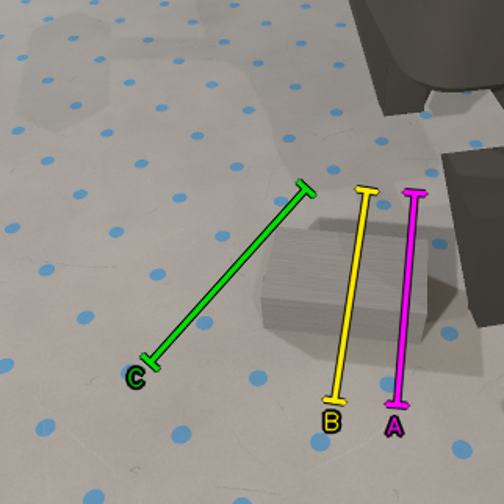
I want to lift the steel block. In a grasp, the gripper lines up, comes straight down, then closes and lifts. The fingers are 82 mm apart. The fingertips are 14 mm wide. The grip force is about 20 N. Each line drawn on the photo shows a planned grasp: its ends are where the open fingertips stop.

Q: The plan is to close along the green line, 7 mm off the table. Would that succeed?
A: No.
